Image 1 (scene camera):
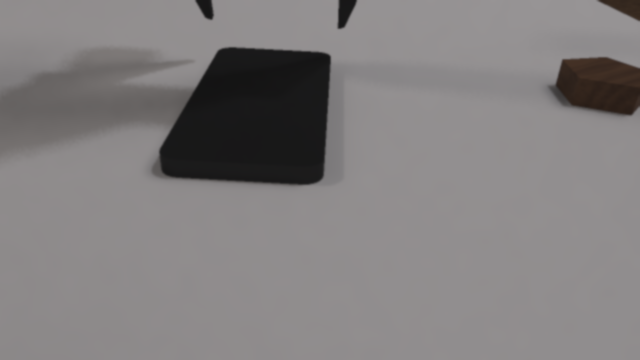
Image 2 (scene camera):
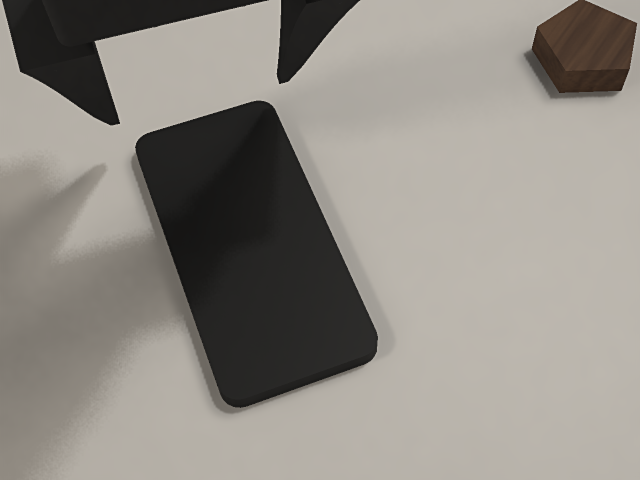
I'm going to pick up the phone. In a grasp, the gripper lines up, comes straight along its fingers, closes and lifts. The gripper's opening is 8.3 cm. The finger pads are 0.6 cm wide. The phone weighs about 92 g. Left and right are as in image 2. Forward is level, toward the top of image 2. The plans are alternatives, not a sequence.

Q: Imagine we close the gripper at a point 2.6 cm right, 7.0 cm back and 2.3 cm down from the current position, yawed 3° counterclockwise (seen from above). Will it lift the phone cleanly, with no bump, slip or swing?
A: Yes

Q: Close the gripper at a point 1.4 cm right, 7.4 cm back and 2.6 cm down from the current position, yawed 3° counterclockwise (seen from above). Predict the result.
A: A finger hits the phone on the way in.

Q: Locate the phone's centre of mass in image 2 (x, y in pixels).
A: [249, 241]

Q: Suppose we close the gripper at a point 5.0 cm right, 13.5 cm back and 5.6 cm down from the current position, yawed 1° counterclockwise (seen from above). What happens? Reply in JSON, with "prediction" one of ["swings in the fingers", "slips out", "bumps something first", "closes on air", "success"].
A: {"prediction": "bumps something first"}

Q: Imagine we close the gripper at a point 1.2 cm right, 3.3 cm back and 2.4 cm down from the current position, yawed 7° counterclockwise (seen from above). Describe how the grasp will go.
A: It's held firmly, and lifts cleanly.

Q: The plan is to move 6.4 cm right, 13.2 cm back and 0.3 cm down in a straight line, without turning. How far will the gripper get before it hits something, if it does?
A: All the way
